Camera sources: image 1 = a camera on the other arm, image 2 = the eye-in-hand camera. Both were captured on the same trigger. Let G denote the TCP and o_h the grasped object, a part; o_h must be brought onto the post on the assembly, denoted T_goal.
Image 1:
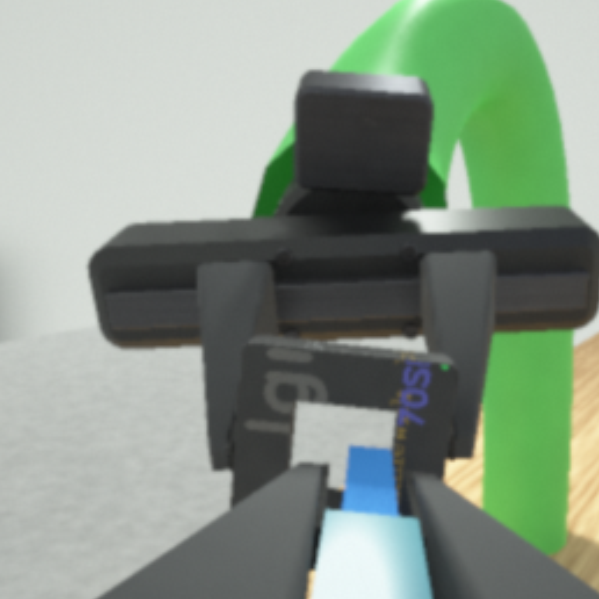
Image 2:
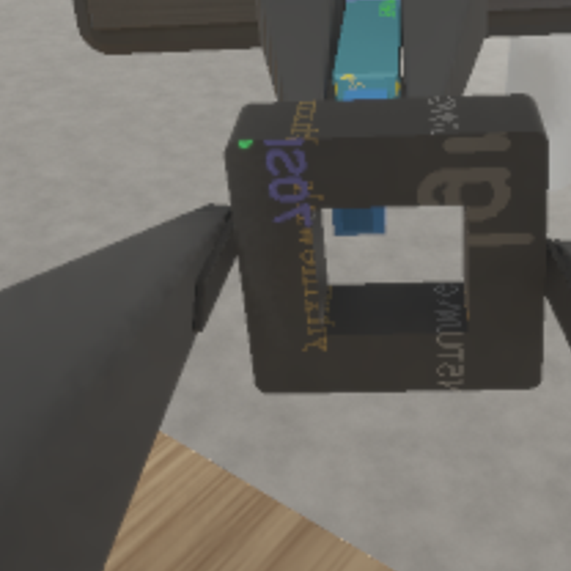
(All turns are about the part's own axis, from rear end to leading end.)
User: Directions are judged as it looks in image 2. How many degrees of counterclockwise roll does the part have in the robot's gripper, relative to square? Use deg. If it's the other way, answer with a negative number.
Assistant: +8.7
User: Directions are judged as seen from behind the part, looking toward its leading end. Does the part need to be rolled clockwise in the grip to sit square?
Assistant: Yes
